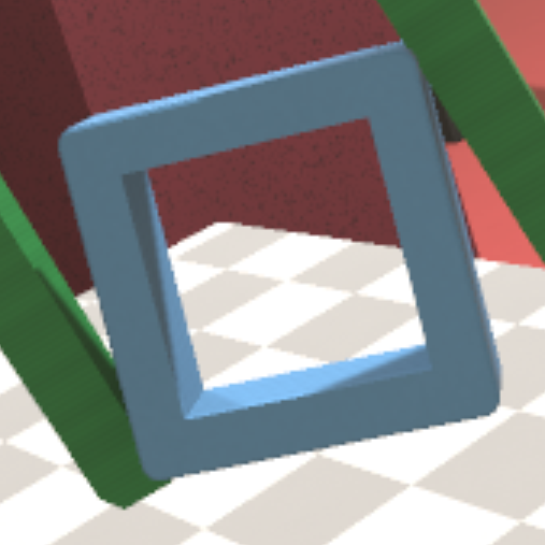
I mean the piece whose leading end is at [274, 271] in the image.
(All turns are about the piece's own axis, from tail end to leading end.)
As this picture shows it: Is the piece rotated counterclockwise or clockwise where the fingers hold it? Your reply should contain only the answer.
clockwise
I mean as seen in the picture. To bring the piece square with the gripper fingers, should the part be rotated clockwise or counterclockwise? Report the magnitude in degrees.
counterclockwise, 18.1 deg
